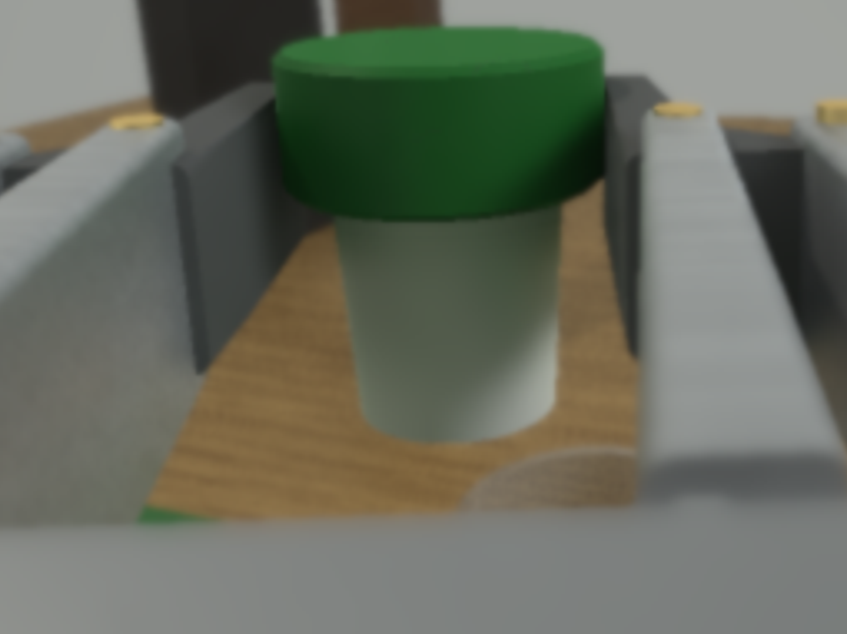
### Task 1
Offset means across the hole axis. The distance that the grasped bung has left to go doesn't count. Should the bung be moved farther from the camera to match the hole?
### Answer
No
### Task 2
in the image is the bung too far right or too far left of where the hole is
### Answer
too far left
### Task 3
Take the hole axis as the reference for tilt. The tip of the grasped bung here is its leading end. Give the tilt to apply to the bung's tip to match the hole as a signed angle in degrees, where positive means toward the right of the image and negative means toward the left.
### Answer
+2°
